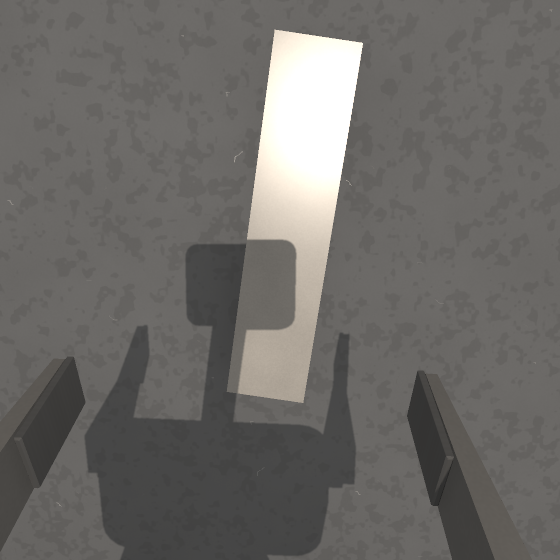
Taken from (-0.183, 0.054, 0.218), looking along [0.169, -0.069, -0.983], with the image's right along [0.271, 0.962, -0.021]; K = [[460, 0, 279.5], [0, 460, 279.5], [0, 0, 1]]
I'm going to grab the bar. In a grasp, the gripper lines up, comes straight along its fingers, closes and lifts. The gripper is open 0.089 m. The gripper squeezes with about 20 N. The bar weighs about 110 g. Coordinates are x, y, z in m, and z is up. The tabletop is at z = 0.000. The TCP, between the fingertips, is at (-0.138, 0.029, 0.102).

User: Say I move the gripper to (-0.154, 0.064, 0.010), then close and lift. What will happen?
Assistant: It's held firmly, and lifts cleanly.
